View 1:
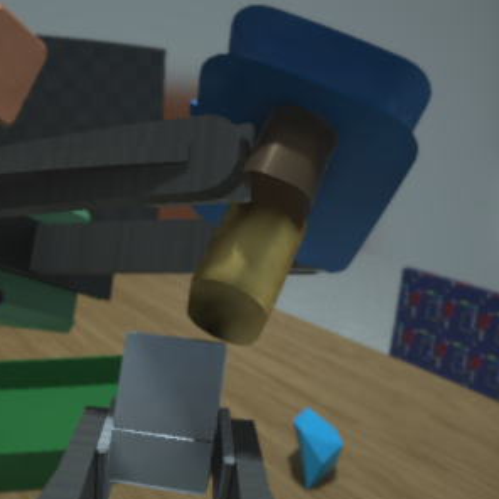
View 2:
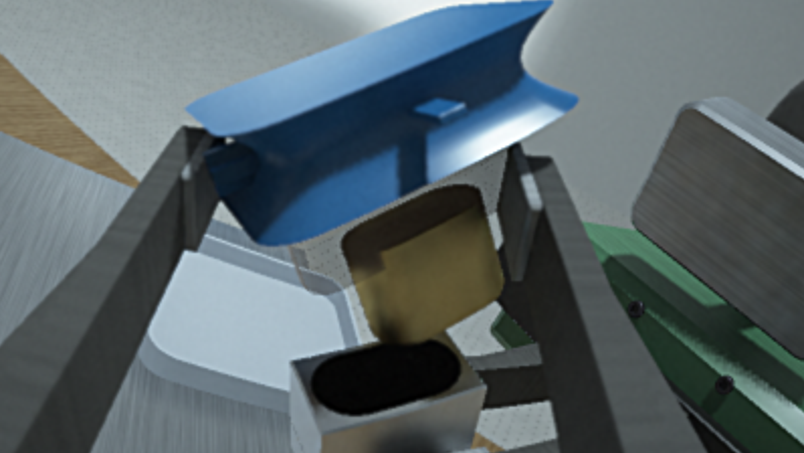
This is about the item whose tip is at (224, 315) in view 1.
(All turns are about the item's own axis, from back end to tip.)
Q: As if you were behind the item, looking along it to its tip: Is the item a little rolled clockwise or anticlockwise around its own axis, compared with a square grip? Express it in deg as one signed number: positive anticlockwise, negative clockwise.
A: 26
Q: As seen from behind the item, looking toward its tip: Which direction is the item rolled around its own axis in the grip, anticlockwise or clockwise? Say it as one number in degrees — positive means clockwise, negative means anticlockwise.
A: -26
